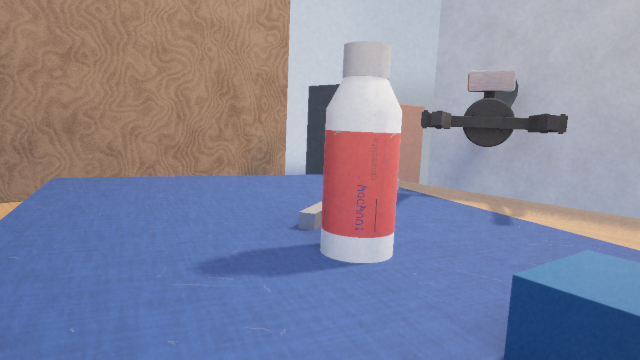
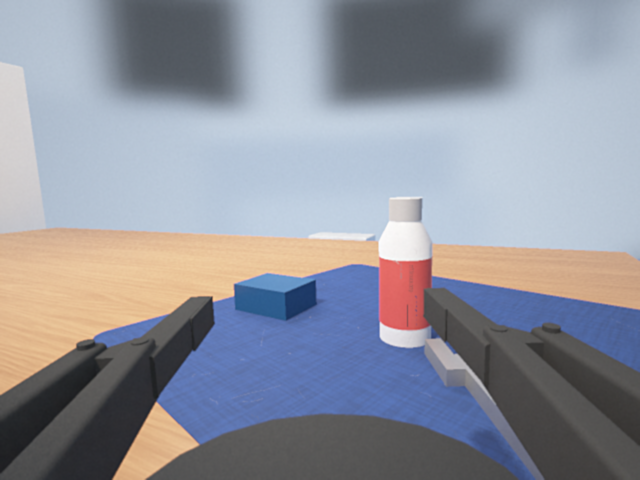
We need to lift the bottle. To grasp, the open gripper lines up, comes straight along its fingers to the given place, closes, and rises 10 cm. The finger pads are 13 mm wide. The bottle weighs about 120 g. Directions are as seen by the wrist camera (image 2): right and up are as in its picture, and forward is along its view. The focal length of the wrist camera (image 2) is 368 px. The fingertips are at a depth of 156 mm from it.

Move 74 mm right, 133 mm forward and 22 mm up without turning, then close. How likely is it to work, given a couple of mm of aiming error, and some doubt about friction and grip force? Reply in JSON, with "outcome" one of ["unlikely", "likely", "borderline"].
{"outcome": "unlikely"}

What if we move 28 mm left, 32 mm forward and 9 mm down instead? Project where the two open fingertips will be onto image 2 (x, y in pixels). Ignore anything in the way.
(177, 315) and (351, 309)

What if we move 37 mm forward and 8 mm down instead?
(234, 311) and (403, 305)

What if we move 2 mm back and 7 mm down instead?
(212, 327) and (424, 319)

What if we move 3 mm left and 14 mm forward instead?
(216, 304) and (408, 297)

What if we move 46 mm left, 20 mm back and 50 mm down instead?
(75, 454) and (315, 445)

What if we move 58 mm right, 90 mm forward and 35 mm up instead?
(339, 232) and (472, 227)

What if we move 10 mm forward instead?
(220, 305) and (416, 298)

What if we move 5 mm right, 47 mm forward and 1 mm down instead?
(246, 296) and (407, 290)
